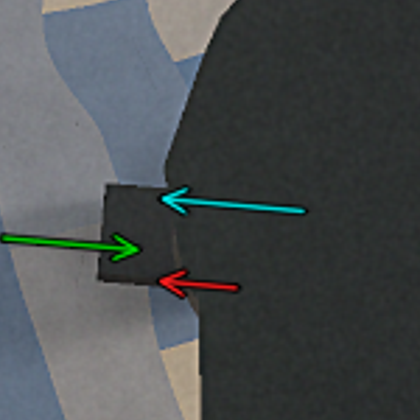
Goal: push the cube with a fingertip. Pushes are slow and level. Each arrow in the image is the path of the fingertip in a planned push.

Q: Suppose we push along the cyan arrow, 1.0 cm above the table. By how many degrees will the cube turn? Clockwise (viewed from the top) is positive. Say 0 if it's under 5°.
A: -28
